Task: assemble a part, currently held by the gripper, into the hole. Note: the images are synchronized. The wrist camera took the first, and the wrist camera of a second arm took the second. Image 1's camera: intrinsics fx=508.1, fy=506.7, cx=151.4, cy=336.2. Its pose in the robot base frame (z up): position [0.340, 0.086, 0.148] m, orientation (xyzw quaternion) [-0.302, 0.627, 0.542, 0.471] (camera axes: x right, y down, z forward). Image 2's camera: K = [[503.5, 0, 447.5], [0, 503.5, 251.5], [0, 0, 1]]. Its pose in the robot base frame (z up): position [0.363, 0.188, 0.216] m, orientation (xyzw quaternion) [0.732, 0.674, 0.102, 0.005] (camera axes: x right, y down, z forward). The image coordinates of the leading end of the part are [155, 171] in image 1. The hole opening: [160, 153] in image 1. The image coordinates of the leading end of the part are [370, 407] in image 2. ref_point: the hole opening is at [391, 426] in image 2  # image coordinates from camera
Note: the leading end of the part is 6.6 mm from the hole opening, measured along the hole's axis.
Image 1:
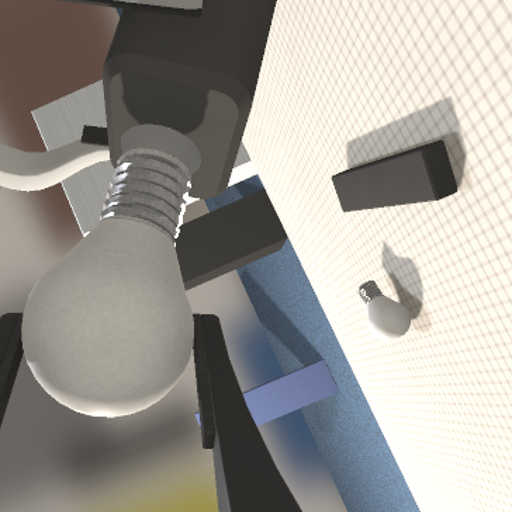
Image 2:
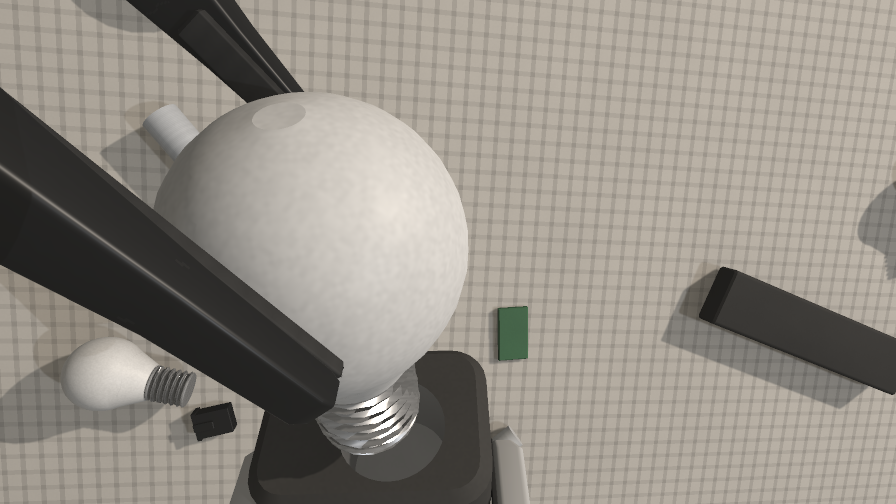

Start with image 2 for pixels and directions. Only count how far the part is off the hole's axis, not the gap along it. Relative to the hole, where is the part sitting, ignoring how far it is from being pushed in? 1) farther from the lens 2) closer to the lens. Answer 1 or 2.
1
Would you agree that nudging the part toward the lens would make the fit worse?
No
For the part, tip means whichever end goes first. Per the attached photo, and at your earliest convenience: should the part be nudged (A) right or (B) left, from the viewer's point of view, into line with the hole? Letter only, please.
A
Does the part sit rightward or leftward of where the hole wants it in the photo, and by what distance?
Leftward, 2.6 mm
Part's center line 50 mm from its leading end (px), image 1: [91, 393]
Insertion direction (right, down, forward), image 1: [0.24, -0.93, 0.26]
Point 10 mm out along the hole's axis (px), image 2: [384, 398]
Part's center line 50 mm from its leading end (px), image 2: [290, 151]
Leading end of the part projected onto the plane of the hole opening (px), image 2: [375, 425]
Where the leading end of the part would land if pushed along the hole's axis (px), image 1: [162, 145]
